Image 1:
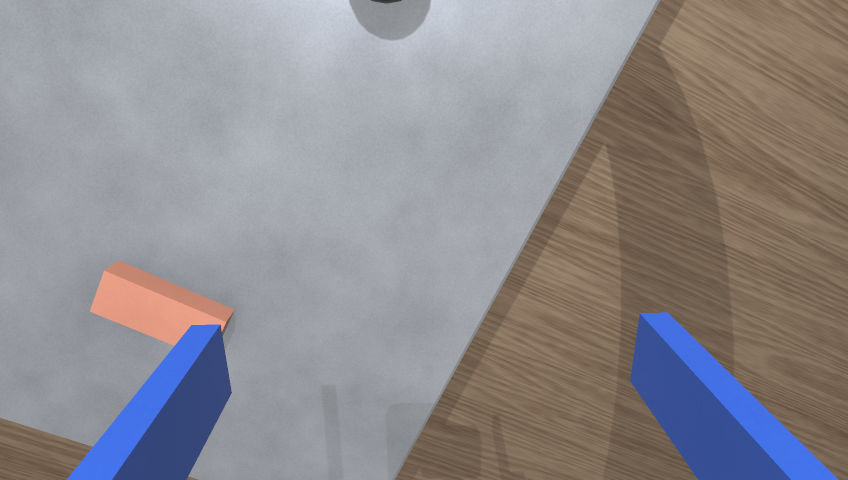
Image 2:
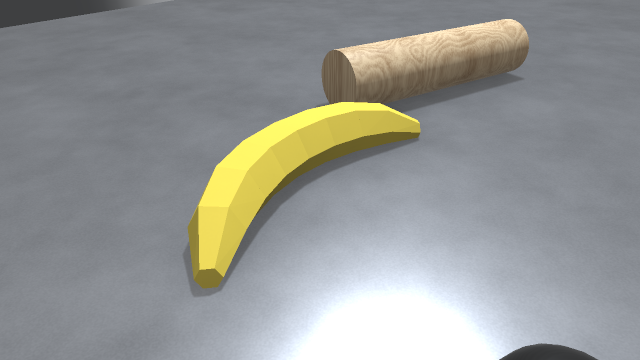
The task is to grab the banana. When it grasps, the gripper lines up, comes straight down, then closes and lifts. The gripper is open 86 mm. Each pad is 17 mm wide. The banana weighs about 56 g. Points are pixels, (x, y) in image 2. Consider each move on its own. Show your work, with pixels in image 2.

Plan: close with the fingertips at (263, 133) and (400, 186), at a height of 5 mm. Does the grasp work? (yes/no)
Way in: clear.
The fingers overlap it by 19 mm from their tips.
Width at the pads: 30 mm
Once gripped, the pads press on it about 5° from head-on.
Weight: about 56 g
Center of mass: (298, 156), 19 mm horizontally from the middle of where it's gripped
The pads can hold that.
Answer: yes

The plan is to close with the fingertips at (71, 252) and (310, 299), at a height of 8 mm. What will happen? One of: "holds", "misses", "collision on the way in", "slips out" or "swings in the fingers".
Way in: clear.
The fingers overlap it by 3 mm from their tips.
They meet a corner or a slope.
That's too steep for friction to hold.
Answer: slips out

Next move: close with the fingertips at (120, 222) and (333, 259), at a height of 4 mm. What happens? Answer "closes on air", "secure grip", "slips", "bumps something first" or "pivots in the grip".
Way in: clear.
The fingers overlap it by 17 mm from their tips.
Width at the pads: 23 mm
Once gripped, the pads press on it about 5° from head-on.
Weight: about 56 g
Center of mass: (298, 156), 58 mm horizontally from the middle of where it's gripped
The pads can hold that.
Answer: secure grip

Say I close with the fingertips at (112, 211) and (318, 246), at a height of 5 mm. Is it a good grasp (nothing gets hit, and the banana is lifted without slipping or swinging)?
Way in: clear.
The fingers overlap it by 16 mm from their tips.
Width at the pads: 24 mm
Once gripped, the pads press on it about 5° from head-on.
Weight: about 56 g
Center of mass: (298, 156), 56 mm horizontally from the middle of where it's gripped
The pads can hold that.
Answer: Yes

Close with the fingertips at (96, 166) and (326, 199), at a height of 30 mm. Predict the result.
Way in: clear.
Between the pads: nothing. They close 9 mm short of it.
Answer: The fingers miss it, and close on air.

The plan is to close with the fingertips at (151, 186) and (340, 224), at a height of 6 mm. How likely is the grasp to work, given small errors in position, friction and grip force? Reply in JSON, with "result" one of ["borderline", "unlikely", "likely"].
Way in: clear.
The fingers overlap it by 18 mm from their tips.
Width at the pads: 26 mm
Once gripped, the pads press on it head-on.
Weight: about 56 g
Center of mass: (298, 156), 39 mm horizontally from the middle of where it's gripped
The pads can hold that.
Answer: {"result": "likely"}
